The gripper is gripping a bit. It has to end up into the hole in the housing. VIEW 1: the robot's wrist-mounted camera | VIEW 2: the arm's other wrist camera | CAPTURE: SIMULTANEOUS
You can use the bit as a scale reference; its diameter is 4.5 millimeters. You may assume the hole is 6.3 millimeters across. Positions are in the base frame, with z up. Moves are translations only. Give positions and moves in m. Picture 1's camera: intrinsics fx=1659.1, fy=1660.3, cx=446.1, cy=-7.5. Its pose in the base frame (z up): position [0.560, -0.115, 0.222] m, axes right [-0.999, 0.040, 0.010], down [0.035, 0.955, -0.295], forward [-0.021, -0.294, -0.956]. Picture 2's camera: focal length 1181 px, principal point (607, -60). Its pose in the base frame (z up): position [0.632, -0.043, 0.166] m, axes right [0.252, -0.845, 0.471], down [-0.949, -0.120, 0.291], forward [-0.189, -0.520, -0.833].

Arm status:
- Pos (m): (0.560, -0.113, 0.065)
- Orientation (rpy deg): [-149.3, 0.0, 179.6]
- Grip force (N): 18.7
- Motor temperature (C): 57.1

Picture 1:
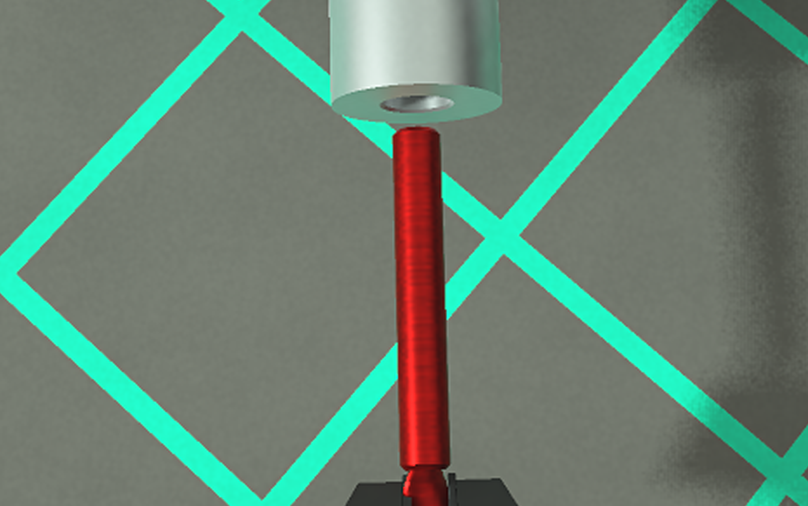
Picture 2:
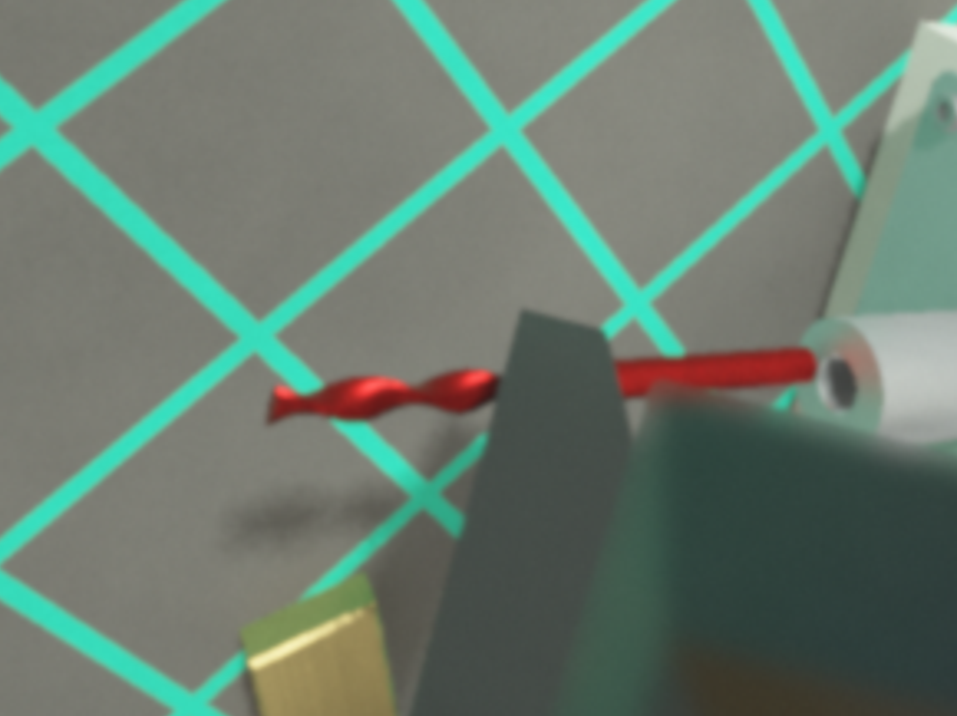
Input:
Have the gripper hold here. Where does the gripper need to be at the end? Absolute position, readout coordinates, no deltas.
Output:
(0.560, -0.113, 0.065)
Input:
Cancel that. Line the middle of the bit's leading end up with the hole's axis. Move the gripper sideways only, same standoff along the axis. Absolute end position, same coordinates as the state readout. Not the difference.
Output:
(0.560, -0.113, 0.069)
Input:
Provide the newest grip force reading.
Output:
18.7 N
